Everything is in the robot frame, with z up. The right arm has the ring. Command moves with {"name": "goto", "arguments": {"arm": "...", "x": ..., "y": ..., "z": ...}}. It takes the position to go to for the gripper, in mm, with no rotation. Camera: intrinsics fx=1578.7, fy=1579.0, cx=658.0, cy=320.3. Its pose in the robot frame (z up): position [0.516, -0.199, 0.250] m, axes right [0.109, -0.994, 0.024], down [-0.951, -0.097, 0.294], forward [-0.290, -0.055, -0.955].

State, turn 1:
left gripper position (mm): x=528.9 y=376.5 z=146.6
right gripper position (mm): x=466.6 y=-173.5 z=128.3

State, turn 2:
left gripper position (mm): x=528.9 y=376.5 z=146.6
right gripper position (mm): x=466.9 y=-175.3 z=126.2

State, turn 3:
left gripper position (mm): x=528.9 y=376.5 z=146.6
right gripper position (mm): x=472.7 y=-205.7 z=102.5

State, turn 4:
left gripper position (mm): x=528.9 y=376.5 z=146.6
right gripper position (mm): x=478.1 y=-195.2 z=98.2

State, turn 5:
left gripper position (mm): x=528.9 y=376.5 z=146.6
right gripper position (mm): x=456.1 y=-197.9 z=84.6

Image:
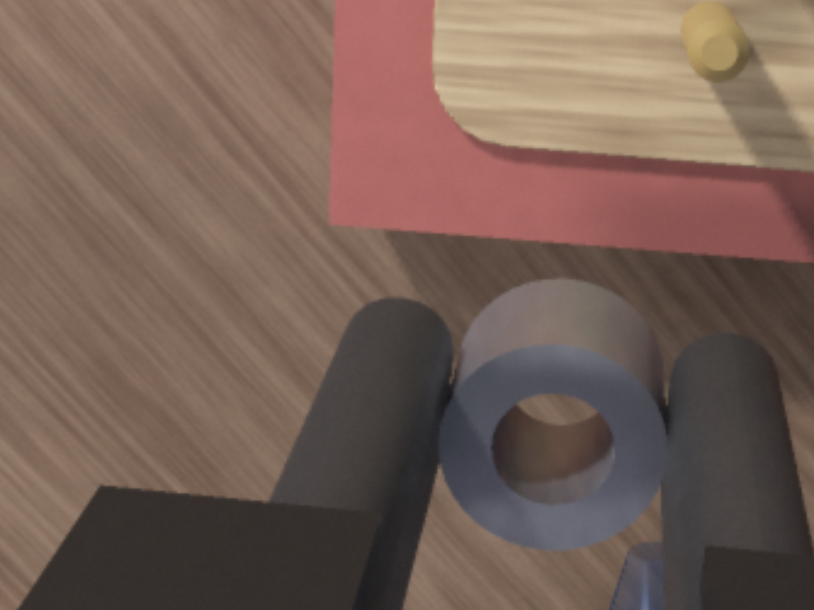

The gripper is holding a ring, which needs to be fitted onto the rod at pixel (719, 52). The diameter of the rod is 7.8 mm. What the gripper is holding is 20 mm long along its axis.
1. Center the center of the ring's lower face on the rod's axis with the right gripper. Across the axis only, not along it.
{"name": "goto", "arguments": {"arm": "right", "x": 492.2, "y": -213.4, "z": 84.6}}
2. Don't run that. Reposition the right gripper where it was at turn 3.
{"name": "goto", "arguments": {"arm": "right", "x": 472.7, "y": -205.7, "z": 102.5}}
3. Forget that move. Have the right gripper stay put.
{"name": "goto", "arguments": {"arm": "right", "x": 456.1, "y": -197.9, "z": 84.6}}
